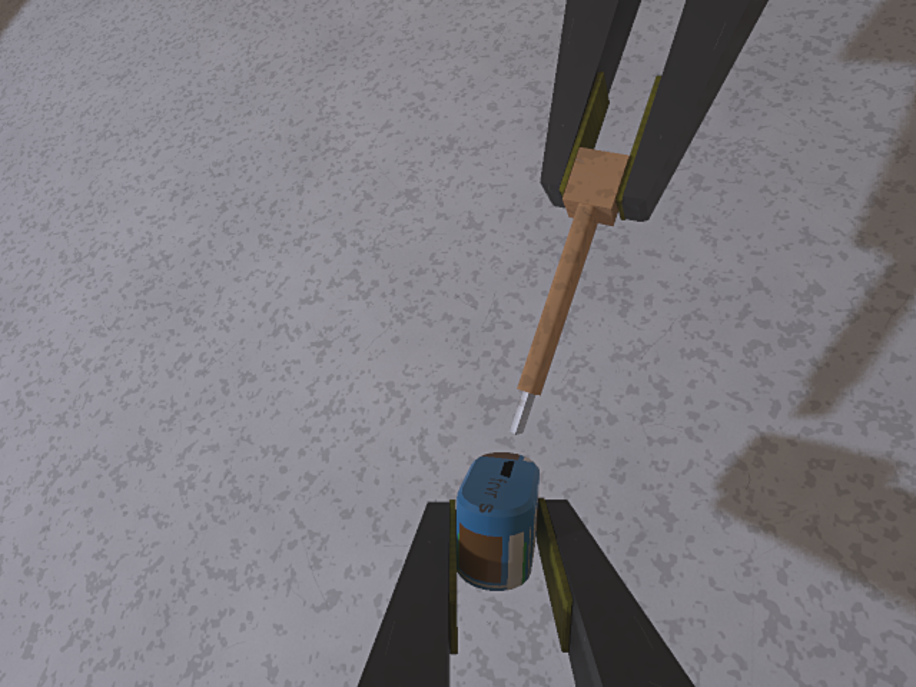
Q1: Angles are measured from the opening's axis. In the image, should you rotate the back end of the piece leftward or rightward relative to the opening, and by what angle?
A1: Leftward, 16°
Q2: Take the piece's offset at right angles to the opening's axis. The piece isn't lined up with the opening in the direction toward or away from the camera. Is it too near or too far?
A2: Too far
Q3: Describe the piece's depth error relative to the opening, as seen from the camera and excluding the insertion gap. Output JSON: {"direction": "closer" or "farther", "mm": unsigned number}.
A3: {"direction": "farther", "mm": 5.6}
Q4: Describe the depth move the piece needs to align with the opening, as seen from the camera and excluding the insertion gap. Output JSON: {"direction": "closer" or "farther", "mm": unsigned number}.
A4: {"direction": "closer", "mm": 5.6}
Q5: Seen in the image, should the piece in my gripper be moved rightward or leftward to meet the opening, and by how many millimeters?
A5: Leftward, 1.7 mm
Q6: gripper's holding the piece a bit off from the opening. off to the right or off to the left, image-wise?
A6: to the right
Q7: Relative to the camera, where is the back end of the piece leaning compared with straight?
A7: Away from the camera
